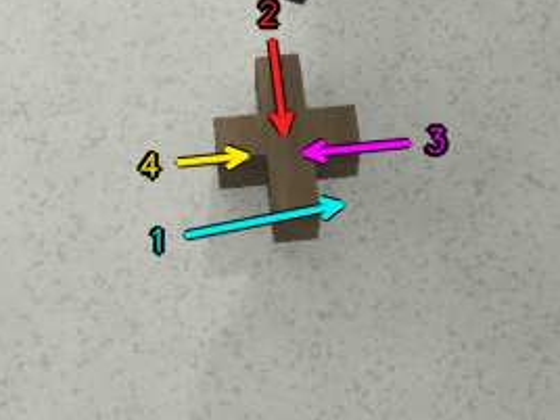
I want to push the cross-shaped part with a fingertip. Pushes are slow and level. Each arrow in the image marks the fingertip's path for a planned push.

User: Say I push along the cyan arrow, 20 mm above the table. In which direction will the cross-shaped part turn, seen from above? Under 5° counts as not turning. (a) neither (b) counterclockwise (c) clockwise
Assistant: b
